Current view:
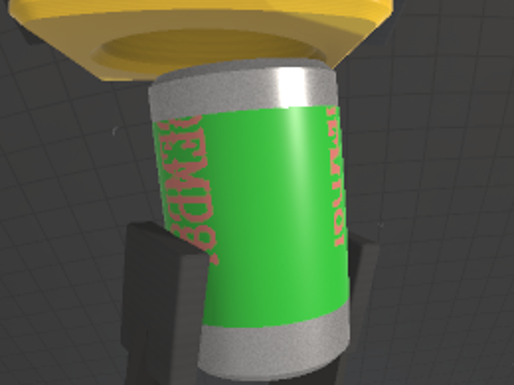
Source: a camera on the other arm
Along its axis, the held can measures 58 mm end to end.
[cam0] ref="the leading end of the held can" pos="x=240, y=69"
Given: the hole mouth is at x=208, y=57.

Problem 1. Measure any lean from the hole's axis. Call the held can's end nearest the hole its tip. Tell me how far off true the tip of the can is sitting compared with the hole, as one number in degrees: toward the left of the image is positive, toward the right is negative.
7.0°

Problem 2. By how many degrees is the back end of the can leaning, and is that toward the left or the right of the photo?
7.0°, toward the right.

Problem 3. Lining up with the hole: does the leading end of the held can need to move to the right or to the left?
left

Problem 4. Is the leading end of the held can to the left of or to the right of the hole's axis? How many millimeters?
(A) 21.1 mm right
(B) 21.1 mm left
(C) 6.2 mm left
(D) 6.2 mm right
D

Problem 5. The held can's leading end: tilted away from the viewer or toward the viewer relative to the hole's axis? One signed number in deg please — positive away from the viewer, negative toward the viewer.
-4.7

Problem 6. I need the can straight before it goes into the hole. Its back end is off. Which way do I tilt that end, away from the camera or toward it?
Toward the camera.
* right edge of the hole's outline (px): x=314, y=61
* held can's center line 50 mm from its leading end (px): x=263, y=313
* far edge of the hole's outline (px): x=210, y=75
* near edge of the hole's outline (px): x=205, y=31
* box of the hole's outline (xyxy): [100, 32, 316, 75]
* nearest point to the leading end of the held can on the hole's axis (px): x=208, y=69
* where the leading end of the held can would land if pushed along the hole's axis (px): x=240, y=57
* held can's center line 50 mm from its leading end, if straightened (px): x=234, y=320
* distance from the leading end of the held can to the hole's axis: 6.2 mm
